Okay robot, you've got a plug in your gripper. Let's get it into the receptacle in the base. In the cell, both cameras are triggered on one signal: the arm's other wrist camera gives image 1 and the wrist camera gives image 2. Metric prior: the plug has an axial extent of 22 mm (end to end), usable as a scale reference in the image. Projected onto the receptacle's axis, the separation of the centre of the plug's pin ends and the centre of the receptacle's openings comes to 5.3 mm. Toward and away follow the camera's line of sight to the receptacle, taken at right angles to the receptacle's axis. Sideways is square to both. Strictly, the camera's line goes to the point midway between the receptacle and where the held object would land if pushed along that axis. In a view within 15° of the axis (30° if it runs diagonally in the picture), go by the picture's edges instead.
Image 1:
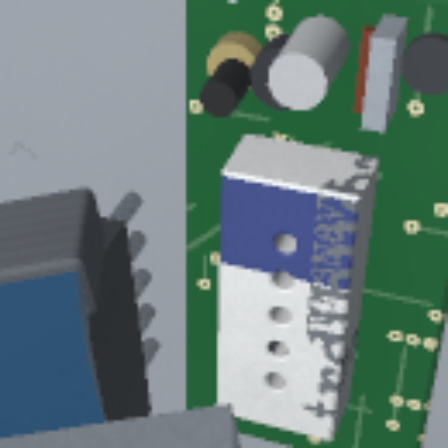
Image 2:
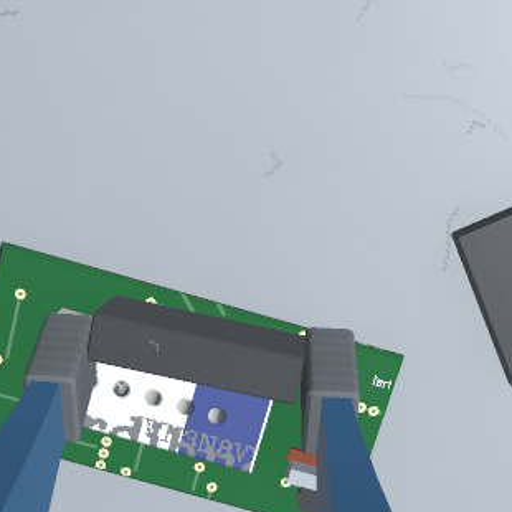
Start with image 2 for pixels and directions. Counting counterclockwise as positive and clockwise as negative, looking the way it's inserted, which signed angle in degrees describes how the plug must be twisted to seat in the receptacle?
-4.1°
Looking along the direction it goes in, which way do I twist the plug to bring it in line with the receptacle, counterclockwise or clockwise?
Twist it 4.1° clockwise.
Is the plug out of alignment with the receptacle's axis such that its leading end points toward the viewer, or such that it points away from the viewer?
Away
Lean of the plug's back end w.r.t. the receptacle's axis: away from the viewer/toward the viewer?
Toward
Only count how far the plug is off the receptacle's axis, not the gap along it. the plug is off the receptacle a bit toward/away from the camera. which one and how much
toward, 15.4 mm
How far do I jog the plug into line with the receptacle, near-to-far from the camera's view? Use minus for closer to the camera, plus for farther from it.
+15.4 mm
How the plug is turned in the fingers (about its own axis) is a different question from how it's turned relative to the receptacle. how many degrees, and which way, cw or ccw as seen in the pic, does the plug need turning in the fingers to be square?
8.6° ccw
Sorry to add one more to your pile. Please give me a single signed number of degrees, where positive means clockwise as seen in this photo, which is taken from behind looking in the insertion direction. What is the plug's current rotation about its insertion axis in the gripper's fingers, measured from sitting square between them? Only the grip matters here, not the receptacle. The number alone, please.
8.6
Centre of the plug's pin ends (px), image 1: (143, 275)
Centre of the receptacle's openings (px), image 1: (279, 317)
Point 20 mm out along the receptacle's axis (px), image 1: (223, 428)
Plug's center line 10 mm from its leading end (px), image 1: (106, 329)
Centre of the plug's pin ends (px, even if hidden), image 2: (212, 326)
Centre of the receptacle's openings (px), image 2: (152, 398)
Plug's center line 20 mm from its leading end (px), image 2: (196, 355)
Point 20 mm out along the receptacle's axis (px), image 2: (132, 442)
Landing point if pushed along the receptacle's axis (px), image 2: (214, 318)
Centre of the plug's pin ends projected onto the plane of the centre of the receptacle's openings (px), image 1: (160, 249)
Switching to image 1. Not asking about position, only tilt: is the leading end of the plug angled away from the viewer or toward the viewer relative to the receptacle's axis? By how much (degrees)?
Toward, 2.7 deg
